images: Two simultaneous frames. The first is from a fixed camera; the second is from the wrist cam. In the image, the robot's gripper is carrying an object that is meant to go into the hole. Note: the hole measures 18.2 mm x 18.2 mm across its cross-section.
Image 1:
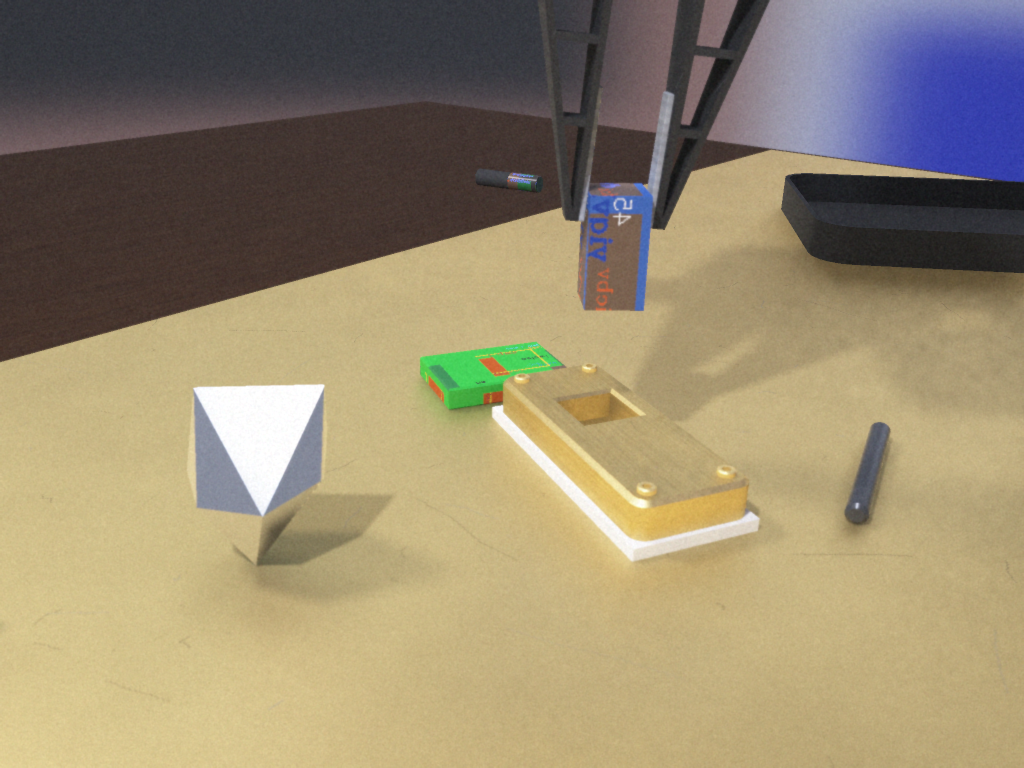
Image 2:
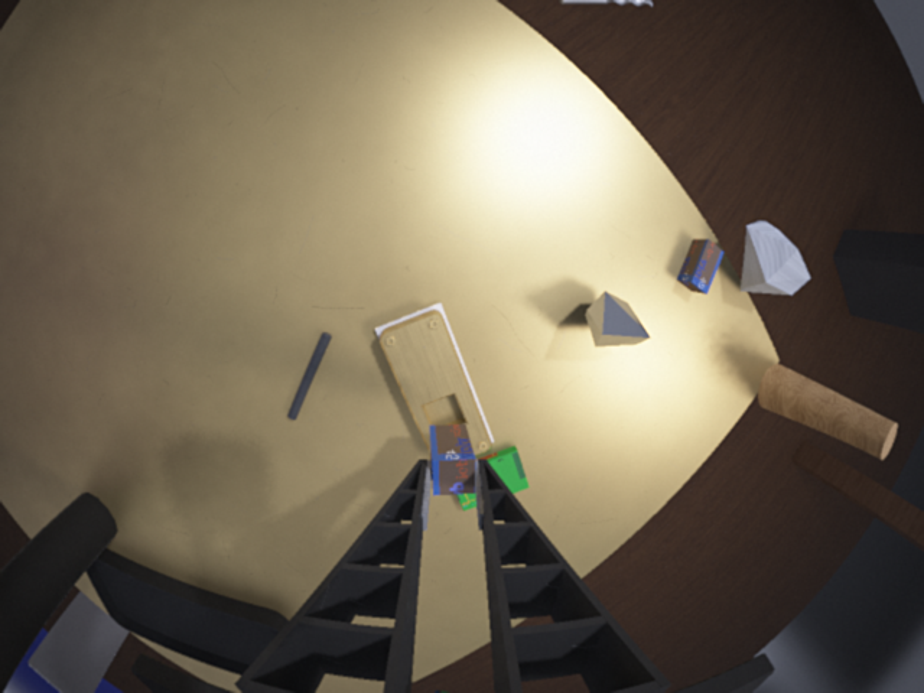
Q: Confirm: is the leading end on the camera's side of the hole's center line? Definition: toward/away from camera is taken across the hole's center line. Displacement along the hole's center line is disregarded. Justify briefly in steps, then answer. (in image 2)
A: Image 2: leading end at (447, 440), hole at (444, 415)
Image 1: leading end at (609, 301), hole at (598, 406)
Let g be the gap along the axis, d the offset away from image 2's camera, and s the offset to the right in image 2
s ≈ -0.7 mm
In image 2 it looks 11.6 mm out along the axis: 0.41 g + 0.91 d = 11.6
In image 1 it looks 29.1 mm out along the axis: 0.91 g + 0.4 d - 0.13 s = 29.1
Solving: g = 32.8 mm, d = -2.0 mm
=> yes
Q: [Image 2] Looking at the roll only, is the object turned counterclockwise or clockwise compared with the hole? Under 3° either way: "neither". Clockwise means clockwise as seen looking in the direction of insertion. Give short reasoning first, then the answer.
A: Across its leading end, its midline runs from (429, 441) to (465, 439)
Matched to the hole, that would run from (431, 446) to (464, 434)
So it's rolled about 21° clockwise
=> clockwise
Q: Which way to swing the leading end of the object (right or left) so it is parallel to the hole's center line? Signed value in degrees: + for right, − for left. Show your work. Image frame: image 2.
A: Leading end at (447, 440)
30 mm back along its center line: (453, 476)
If it were straight, that would be at (454, 476)
The difference has a component of 0.2 px left
At about 2.64 px/mm, that's 0.2 / 2.64 = 0.1 mm
Its tail end leans asin(0.1 / 30) = 0° that way
=> 0
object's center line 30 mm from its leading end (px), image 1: (616, 192)
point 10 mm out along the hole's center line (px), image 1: (600, 374)
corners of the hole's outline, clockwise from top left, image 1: (556, 398), (610, 389), (641, 413), (585, 424)
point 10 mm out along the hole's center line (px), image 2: (445, 423)
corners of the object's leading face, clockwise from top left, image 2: (429, 425), (465, 424), (465, 455), (430, 456)
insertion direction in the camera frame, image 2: [-0.09, -0.21, 0.97]
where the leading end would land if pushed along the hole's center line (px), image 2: (442, 412)
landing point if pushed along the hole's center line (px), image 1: (602, 408)
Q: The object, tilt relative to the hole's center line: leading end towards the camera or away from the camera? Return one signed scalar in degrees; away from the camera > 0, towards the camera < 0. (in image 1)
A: 0
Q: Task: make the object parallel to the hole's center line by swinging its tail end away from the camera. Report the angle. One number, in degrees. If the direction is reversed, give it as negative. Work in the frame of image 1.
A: 0
